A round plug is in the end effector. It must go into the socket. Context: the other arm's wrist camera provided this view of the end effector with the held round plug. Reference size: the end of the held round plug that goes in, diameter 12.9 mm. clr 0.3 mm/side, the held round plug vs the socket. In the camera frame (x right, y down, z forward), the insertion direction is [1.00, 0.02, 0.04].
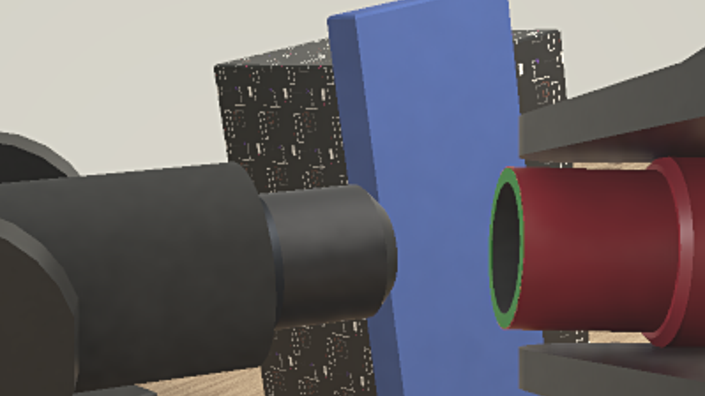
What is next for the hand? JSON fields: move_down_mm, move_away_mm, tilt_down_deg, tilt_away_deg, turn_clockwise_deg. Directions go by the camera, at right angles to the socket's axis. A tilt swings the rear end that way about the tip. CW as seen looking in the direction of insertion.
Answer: {"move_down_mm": -0.4, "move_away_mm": 6.9, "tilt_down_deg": -7, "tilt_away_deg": 16, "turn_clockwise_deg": 0}
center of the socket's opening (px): (505, 248)
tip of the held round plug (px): (378, 249)
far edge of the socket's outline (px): (491, 247)
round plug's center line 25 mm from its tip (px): (126, 278)
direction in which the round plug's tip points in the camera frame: [0.95, -0.11, 0.31]
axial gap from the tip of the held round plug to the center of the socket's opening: 13.9 mm
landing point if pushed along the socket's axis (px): (520, 252)
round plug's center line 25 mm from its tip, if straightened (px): (118, 243)
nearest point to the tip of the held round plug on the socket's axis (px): (369, 245)
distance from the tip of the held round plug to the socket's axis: 6.9 mm
